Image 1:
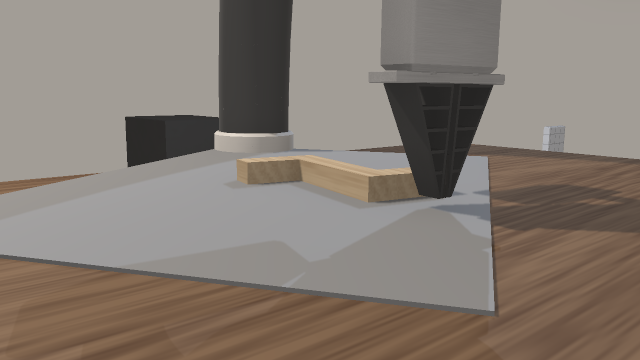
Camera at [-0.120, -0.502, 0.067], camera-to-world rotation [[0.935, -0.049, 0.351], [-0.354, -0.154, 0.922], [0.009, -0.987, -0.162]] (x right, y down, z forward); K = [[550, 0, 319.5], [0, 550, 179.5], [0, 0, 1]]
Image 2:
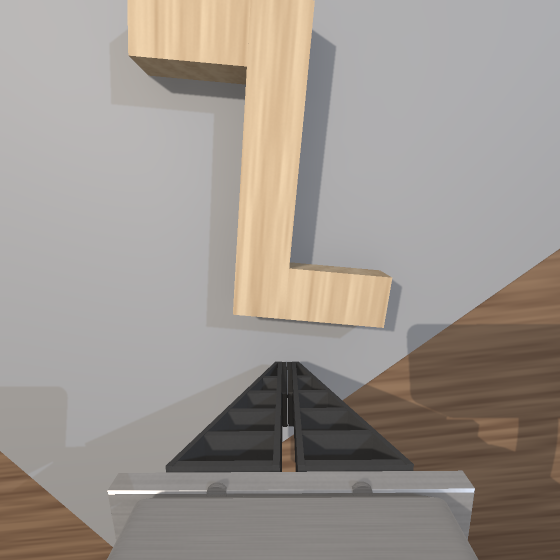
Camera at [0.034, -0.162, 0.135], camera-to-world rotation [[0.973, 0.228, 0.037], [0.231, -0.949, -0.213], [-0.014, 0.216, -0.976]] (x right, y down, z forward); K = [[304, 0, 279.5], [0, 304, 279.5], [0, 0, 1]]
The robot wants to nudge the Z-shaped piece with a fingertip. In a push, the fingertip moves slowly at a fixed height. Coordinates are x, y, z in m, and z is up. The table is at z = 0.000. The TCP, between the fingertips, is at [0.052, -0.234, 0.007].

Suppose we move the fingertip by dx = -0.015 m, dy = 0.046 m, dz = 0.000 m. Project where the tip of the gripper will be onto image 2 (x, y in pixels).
[277, 273]

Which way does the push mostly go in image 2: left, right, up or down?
up

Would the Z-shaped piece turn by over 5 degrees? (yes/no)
no

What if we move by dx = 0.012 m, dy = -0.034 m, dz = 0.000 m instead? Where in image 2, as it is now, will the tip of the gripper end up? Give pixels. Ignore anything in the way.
[294, 443]

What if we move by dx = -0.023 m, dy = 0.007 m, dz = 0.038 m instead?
[227, 403]

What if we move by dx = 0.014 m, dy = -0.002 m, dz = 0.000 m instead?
[315, 385]

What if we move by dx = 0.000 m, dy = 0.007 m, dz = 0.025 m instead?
[292, 394]
